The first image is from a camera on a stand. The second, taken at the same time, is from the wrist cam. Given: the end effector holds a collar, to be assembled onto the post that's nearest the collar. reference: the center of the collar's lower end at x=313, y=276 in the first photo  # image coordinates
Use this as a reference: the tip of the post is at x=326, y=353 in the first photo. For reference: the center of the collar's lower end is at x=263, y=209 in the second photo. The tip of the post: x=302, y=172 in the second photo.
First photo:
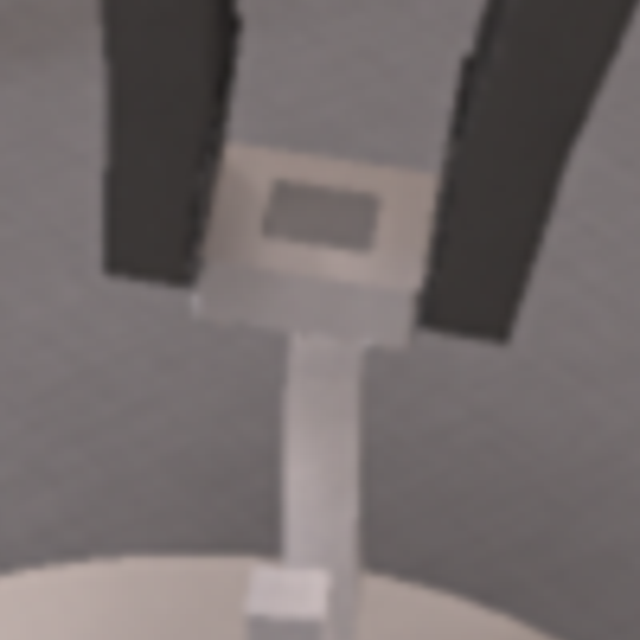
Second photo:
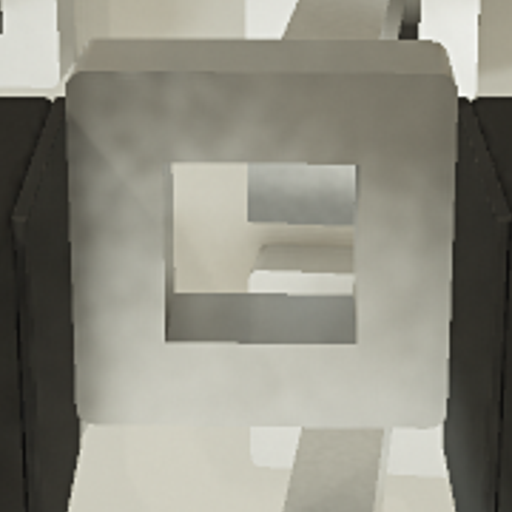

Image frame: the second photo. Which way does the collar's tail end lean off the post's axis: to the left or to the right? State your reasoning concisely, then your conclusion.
Leading end at x=263, y=209
10 mm back along its center line: x=259, y=279
If it were straight, that would be at x=239, y=280
The difference has a component of 19.2 px to the right
At about 19.43 px/mm, that's 19.2 / 19.43 = 1.0 mm
Its tail end leans asin(1.0 / 10) = 6° that way, so its leading end points to the left
Answer: right
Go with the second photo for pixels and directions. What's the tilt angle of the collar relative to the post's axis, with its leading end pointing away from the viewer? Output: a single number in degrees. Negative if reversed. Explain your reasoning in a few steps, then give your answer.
If it were straight, the collar would be seen about 23° from end-on
It's seen about 21° from end-on
Its tail end leans 23 - 21 = 2° toward the viewer, so its leading end points away from the viewer
Answer: 2
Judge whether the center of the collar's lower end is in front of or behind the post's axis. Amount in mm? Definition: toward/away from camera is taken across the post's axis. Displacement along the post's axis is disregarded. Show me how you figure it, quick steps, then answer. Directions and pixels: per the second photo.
The second photo: leading end at x=263, y=209, post at x=302, y=172
The first photo: leading end at x=313, y=276, post at x=326, y=353
Let g be the gap along the axis, d the offset away from the second photo's camera, and s the offset to the right in the second photo
s ≈ -1.5 mm
In the second photo it looks 2.7 mm out along the axis: 0.36 g + 0.93 d + 0.02 s = 2.7
In the first photo it looks 7.2 mm out along the axis: 0.82 g - 0.52 d - 0.21 s = 7.2
Solving: g = 8.2 mm, d = -0.3 mm
Answer: in front, 0.3 mm
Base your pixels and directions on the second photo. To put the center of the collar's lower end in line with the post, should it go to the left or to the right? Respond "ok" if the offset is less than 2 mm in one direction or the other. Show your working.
Leading end at x=263, y=209, post at x=302, y=172
Gap along the axis ≈ 8.2 mm
Pushed straight on, it lands at x=281, y=161
Its miss has a component of 24.2 px to the left
Scale that way ≈ 16.31 px/mm
Offset = 24.2 / 16.31 = 1.5 mm
Answer: ok
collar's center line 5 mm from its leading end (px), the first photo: x=319, y=231
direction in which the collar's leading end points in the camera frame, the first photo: [-0.11, 0.78, 0.61]
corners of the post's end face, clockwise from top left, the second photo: x=246, y=116, x=359, y=120, x=358, y=226, x=247, y=222
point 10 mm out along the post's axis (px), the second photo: x=283, y=233
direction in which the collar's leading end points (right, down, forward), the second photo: [0.02, -0.30, 0.95]
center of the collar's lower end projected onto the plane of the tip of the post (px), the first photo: x=312, y=348
